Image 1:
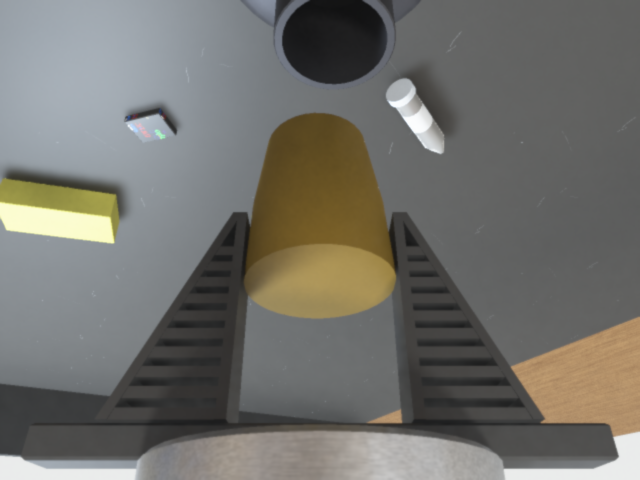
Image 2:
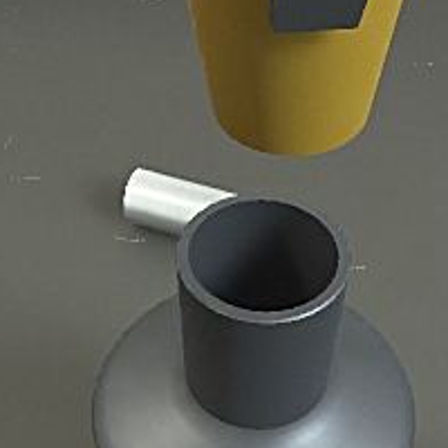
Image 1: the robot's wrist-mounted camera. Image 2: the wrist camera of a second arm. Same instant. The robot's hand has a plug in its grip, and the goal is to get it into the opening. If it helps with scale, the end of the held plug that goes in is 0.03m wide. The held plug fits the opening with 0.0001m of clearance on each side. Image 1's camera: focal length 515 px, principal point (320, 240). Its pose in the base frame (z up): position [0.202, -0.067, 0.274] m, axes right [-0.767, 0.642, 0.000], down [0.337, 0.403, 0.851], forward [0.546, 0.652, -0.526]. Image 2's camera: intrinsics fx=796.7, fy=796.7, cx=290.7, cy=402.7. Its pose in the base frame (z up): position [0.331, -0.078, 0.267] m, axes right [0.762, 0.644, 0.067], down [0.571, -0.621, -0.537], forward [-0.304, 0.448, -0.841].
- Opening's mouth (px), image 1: (334, 43)
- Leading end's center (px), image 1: (316, 149)
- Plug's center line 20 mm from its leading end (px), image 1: (318, 213)
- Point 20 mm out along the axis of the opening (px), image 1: (335, 91)
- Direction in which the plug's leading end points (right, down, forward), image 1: [-0.02, -0.83, 0.56]
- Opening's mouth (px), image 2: (263, 253)
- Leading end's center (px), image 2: (290, 104)
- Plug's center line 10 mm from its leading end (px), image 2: (292, 45)
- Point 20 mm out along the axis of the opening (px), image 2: (268, 175)
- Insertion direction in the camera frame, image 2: [-0.07, 0.54, 0.84]
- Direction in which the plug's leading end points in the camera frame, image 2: [-0.03, 0.55, 0.83]
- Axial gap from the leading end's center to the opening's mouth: 38.5 mm
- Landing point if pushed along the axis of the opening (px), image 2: (277, 271)
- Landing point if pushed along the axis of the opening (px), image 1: (317, 49)

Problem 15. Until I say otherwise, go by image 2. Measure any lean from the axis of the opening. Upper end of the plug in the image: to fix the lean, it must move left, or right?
right

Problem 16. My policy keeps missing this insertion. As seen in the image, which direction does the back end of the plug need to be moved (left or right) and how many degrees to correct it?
Right, 2 degrees

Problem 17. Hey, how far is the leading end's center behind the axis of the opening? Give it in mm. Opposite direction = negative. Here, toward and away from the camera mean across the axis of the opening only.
-4.5

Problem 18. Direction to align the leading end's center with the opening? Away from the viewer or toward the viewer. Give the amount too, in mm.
4.5 mm away

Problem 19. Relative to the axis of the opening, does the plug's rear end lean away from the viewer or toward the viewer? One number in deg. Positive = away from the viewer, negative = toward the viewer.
1

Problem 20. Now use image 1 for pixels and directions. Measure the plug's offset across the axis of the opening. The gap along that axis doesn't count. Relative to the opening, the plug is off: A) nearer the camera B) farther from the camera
B
